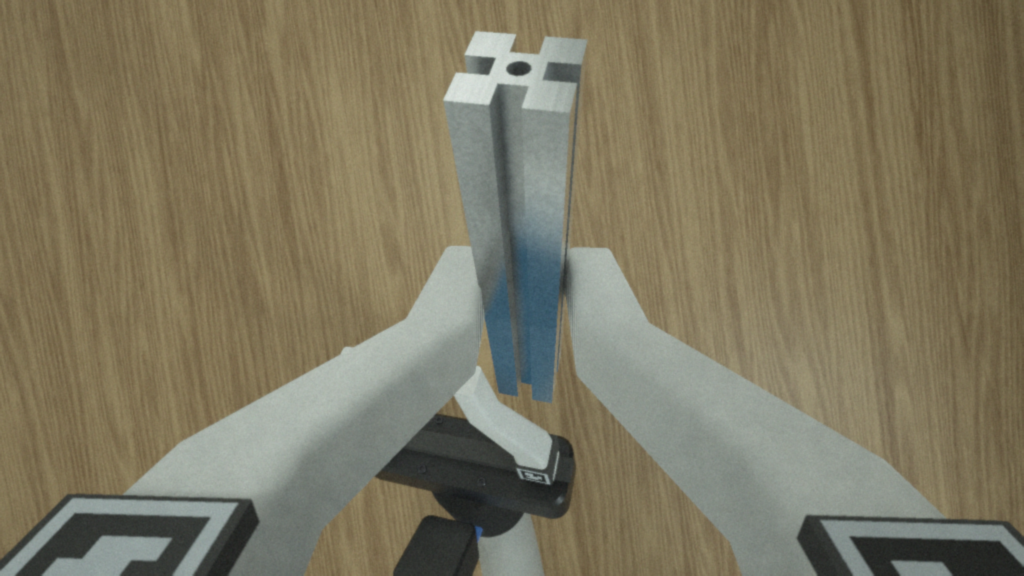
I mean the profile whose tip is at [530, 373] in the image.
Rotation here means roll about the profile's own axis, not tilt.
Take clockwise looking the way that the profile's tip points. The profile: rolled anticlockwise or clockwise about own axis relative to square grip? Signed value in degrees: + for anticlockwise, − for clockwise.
-10.7
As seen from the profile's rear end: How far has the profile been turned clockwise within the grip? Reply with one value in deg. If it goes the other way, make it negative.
10.7
